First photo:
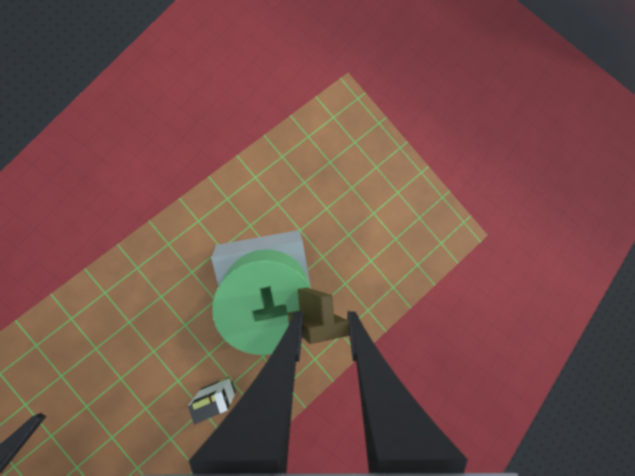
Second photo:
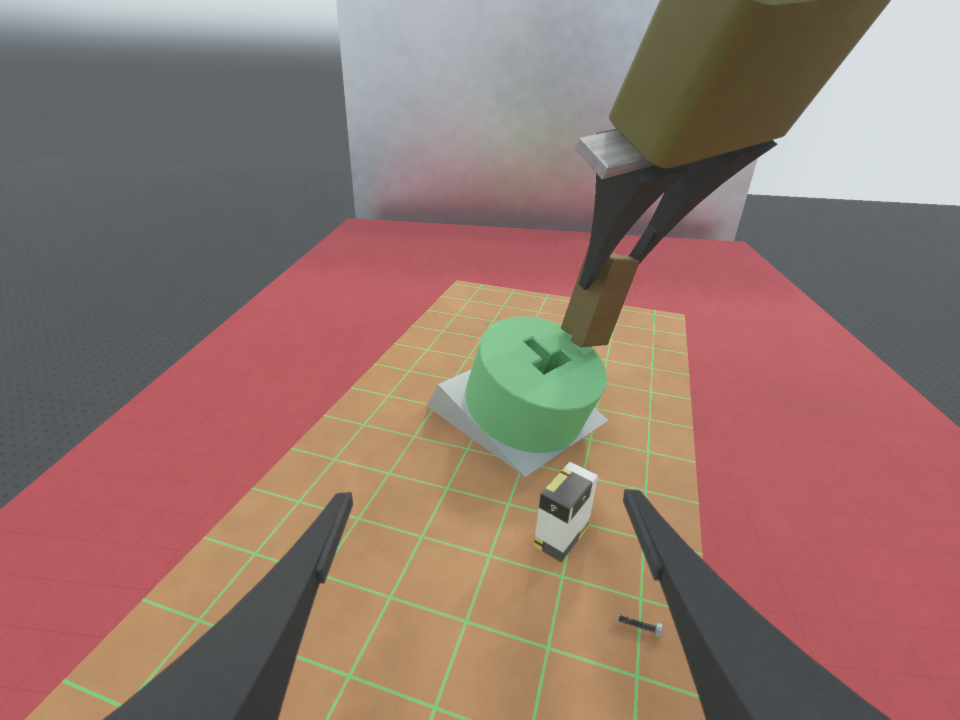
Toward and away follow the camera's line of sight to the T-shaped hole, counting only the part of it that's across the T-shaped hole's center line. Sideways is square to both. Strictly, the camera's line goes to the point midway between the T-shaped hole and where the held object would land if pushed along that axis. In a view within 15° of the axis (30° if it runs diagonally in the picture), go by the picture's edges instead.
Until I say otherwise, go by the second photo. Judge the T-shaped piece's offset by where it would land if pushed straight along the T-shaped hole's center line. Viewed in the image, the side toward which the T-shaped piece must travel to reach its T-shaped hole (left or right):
Left
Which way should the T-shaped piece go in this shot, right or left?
It should go left.
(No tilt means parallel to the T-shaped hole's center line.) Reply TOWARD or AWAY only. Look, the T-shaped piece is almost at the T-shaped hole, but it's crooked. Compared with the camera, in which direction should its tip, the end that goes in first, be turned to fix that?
AWAY
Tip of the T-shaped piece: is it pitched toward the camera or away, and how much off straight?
Toward, 18°
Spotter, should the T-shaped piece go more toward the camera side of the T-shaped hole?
Yes
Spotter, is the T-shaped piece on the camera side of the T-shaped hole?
No
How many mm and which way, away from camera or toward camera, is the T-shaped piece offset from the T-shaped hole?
22 mm away from the camera.
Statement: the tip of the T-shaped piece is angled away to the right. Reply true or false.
true
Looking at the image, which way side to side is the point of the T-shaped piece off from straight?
Right
